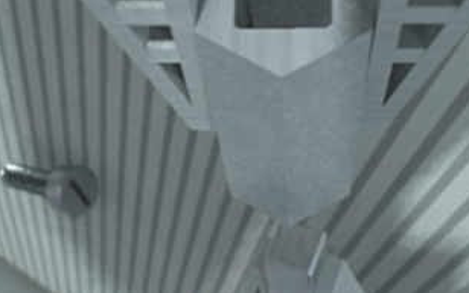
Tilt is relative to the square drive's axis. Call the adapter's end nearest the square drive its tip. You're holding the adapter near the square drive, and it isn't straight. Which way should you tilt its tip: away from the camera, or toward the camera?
toward
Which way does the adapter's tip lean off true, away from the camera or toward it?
Away
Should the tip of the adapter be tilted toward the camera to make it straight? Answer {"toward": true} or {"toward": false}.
{"toward": true}
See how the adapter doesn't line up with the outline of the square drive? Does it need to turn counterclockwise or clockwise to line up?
clockwise
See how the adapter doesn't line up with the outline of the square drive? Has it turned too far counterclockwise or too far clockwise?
counterclockwise
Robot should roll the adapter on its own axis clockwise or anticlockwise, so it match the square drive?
clockwise
